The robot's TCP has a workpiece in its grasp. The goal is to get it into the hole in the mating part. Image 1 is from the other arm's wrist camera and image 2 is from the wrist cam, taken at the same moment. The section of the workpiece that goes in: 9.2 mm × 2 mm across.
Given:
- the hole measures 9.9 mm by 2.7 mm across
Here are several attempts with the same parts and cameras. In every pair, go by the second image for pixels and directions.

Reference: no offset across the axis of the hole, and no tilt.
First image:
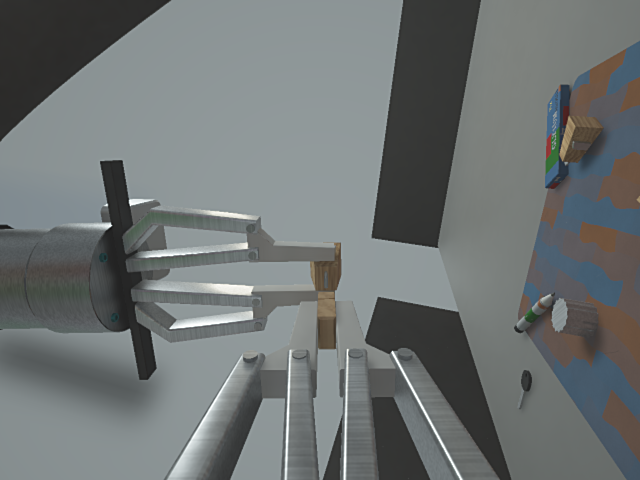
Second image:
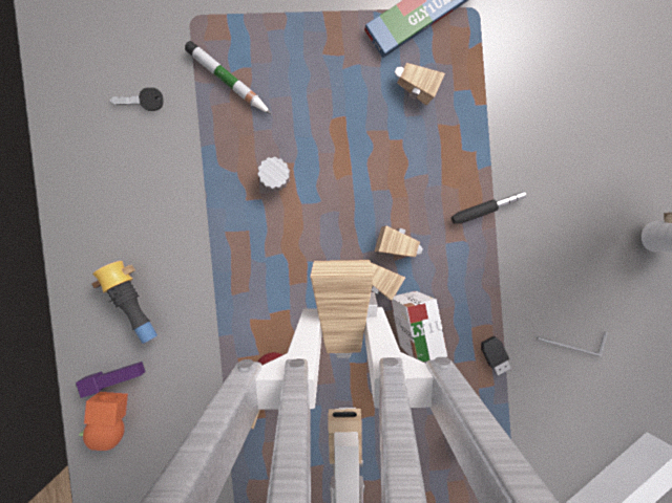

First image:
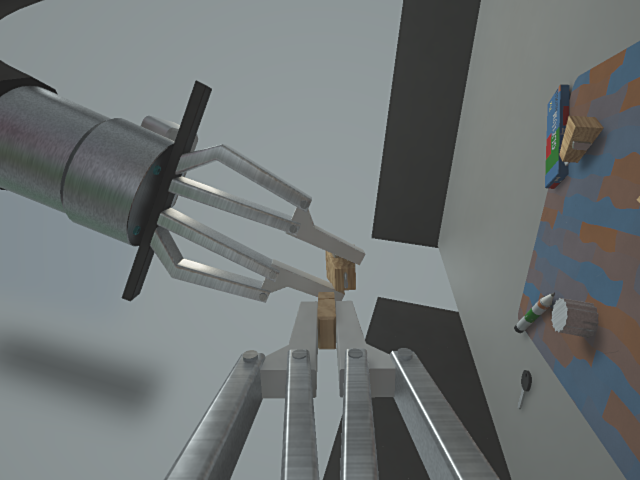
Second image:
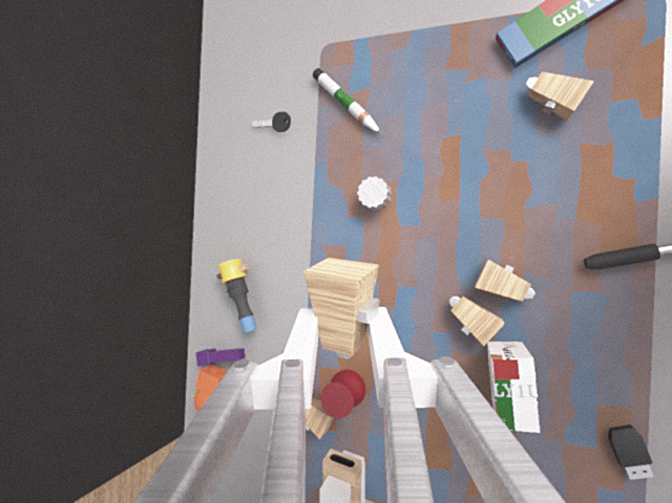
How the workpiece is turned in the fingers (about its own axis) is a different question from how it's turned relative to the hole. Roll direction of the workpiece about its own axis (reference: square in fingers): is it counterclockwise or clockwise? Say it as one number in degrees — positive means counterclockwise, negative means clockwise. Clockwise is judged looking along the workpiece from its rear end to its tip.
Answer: -28

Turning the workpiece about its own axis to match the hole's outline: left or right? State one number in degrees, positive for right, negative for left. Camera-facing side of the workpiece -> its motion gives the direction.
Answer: 2

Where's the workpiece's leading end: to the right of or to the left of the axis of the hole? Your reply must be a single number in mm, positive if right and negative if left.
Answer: 0

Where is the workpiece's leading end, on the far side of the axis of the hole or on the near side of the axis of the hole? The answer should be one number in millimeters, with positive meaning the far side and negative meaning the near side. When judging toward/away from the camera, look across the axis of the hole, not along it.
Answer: 13
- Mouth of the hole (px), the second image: (342, 460)
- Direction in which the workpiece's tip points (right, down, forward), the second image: [0.02, 0.96, 0.28]

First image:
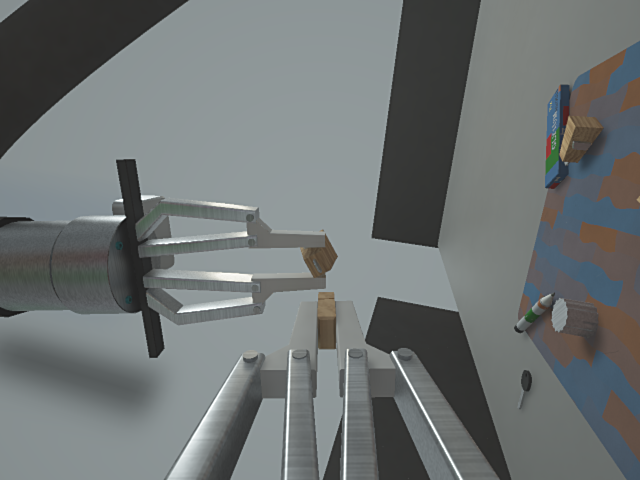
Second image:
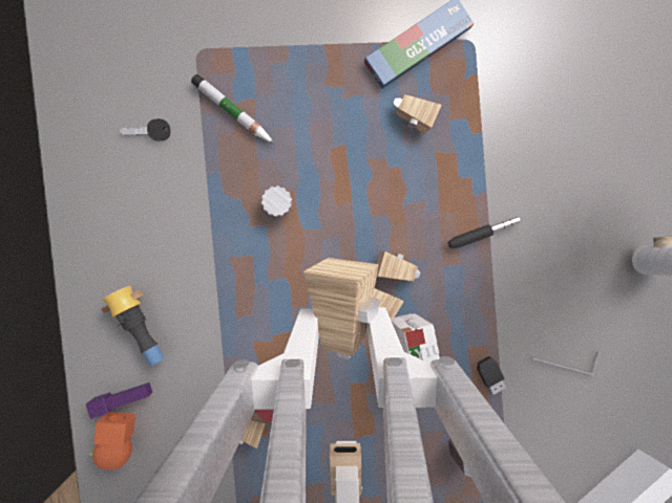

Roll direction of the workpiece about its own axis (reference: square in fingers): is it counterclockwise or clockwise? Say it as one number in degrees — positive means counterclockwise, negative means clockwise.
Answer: -27

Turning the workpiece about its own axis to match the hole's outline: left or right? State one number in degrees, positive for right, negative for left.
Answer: 27

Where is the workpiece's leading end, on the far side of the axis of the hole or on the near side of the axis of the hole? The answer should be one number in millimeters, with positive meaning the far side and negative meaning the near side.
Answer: -5
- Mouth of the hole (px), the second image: (345, 449)
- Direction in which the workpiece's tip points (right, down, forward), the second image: [0.02, 0.96, 0.27]

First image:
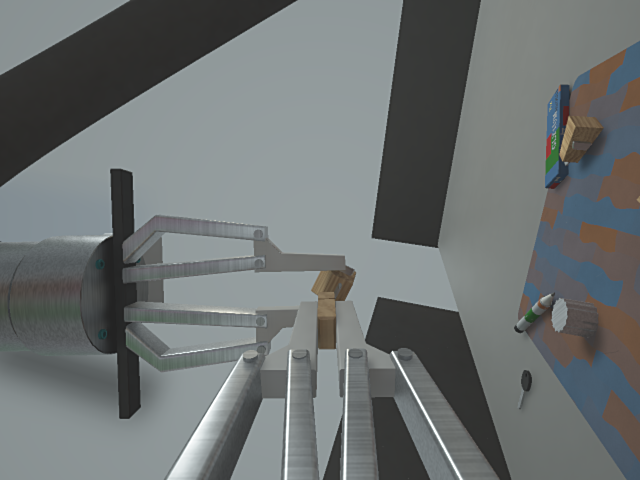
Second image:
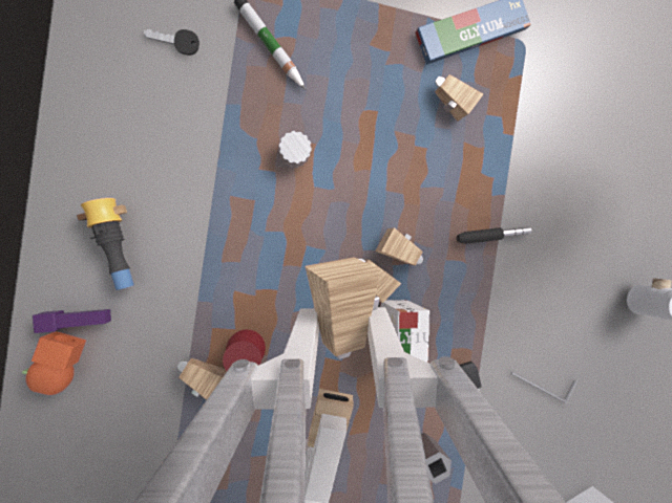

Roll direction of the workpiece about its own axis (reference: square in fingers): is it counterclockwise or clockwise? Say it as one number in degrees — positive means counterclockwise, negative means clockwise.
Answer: 28

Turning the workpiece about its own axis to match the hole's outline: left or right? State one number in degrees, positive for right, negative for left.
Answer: -28

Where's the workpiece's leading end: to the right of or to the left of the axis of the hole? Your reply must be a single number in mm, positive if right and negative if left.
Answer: -1

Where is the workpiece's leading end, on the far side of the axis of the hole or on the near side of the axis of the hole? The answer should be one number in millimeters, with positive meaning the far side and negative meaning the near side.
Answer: 5
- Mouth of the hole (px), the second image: (336, 397)
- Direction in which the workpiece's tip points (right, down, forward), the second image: [0.02, 0.96, 0.28]

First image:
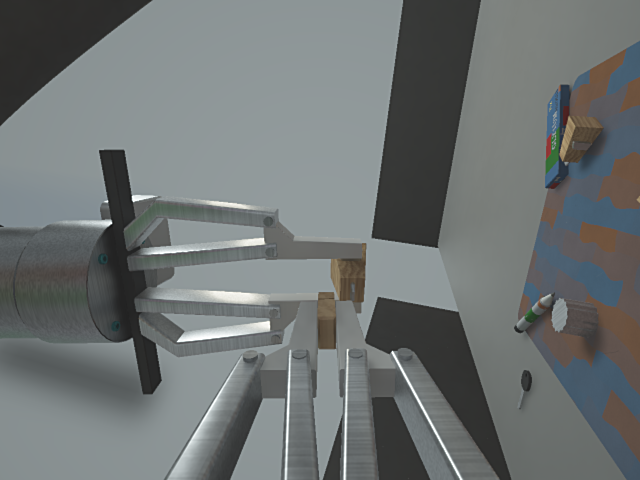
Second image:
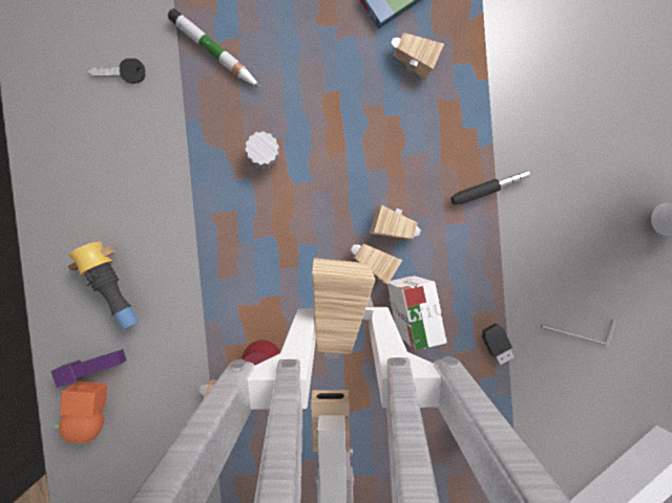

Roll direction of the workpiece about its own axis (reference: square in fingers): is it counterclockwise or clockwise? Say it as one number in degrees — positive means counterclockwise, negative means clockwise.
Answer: 2

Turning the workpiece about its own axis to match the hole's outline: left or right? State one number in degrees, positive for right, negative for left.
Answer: -2

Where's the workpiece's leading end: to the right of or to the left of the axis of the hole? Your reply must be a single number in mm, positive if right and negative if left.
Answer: 1

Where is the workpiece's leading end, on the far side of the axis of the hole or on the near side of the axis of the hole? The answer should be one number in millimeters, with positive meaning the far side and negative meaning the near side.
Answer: 13
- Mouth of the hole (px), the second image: (330, 396)
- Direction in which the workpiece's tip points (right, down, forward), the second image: [-0.11, 0.96, 0.27]
